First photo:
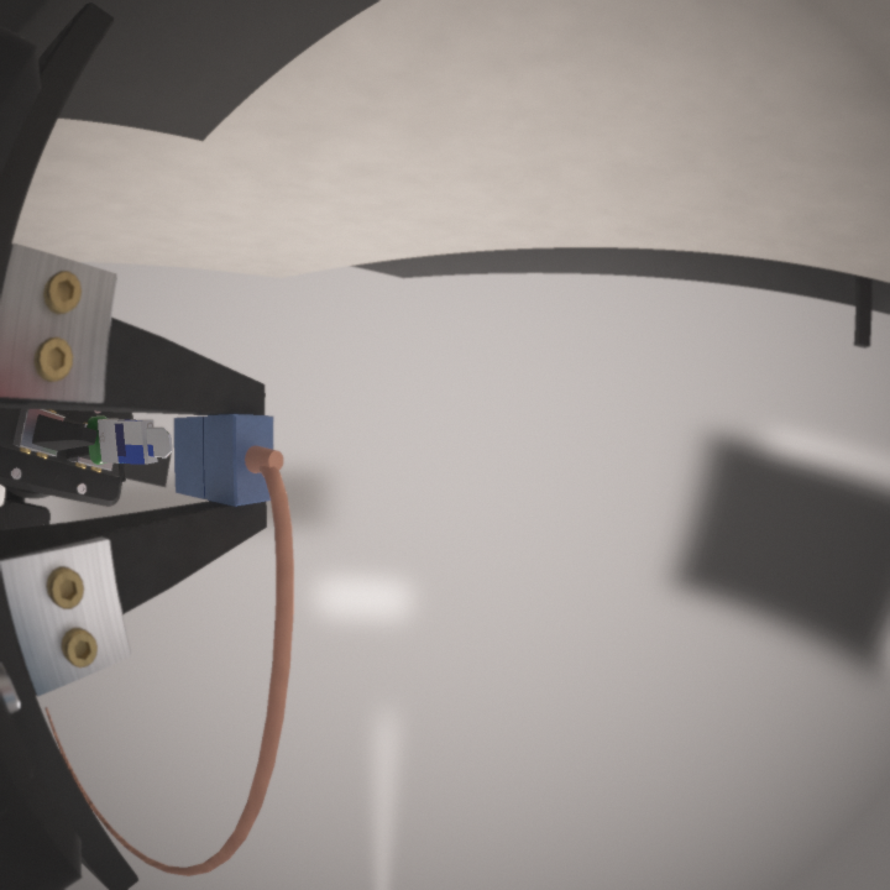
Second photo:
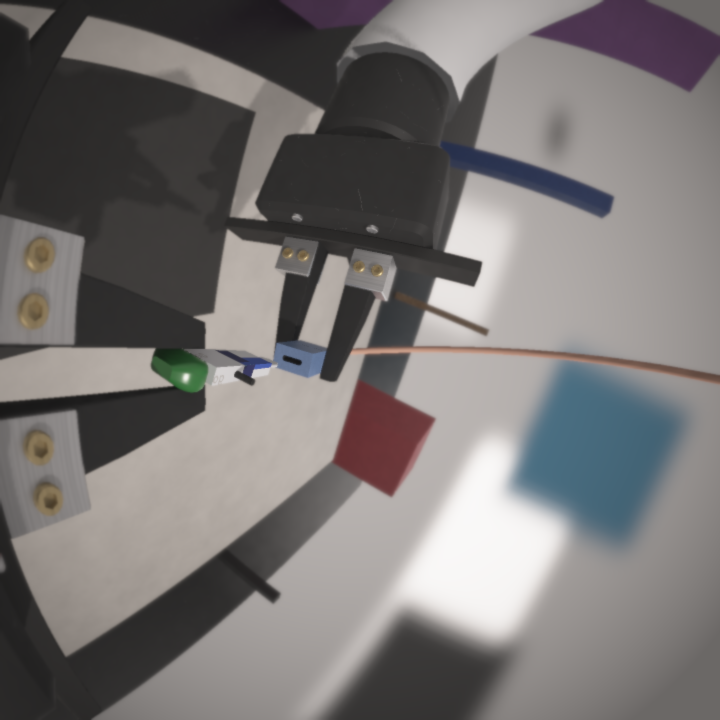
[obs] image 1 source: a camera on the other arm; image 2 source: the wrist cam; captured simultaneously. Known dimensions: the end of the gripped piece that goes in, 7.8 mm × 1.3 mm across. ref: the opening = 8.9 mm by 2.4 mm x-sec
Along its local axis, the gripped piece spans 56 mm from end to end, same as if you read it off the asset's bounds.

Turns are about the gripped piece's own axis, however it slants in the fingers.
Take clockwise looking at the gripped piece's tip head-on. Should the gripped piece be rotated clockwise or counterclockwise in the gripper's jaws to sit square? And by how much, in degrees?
Clockwise, 21°
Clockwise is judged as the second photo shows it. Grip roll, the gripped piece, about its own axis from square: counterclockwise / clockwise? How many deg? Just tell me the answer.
Clockwise, 21°
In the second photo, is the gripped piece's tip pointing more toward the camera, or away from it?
Away
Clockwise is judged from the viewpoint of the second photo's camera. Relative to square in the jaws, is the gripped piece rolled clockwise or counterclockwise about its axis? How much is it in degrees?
Clockwise, 21°
